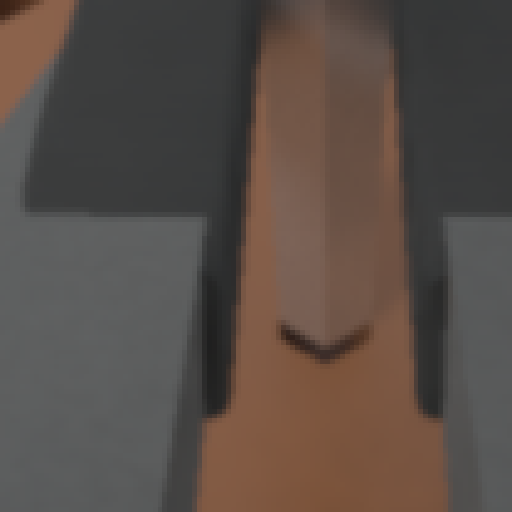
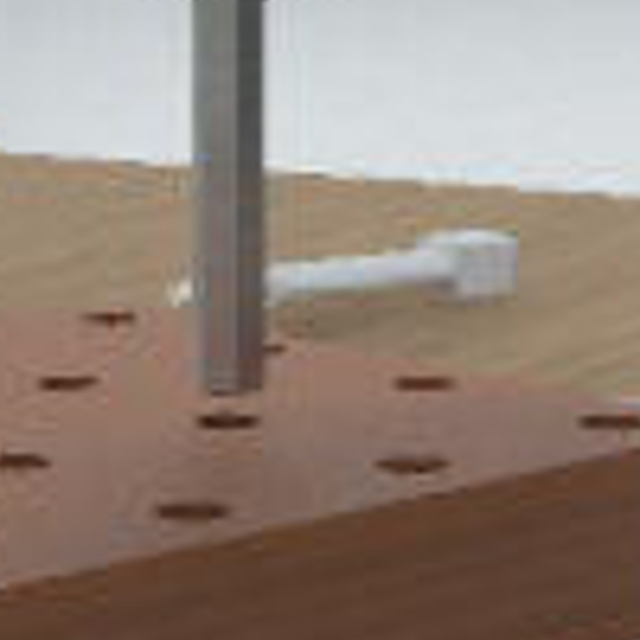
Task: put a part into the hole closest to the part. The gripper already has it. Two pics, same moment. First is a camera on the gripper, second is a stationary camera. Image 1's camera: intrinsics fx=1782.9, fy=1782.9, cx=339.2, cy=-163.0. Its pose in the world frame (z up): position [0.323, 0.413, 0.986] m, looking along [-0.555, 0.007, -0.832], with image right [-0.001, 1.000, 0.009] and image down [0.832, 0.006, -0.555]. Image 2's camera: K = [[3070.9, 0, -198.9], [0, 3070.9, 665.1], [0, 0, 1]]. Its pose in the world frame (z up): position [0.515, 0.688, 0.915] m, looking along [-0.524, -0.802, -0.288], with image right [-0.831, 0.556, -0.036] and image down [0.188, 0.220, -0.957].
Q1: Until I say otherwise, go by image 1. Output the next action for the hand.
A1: It's lined up and straight, so push it straight in.

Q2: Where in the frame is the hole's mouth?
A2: [325, 312]

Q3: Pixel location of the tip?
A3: [325, 296]

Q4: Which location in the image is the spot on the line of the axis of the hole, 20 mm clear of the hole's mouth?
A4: [326, 225]

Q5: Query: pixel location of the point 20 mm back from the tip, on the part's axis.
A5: [325, 206]

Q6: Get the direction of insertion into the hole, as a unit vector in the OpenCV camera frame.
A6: [-0.01, 0.55, 0.83]

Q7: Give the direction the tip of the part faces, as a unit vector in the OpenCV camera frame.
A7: [-0.01, 0.55, 0.83]

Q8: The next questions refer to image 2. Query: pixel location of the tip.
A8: [228, 389]

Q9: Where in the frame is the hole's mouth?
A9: [228, 421]

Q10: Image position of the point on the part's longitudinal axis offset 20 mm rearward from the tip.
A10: [229, 224]

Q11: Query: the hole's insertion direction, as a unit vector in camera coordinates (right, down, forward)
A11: [0.04, 0.96, 0.29]

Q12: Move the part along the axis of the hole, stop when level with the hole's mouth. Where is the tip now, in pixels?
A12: [228, 421]

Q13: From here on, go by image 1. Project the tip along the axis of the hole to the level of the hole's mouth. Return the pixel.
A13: [325, 311]

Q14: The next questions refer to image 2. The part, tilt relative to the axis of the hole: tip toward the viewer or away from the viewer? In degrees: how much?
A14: 0 degrees
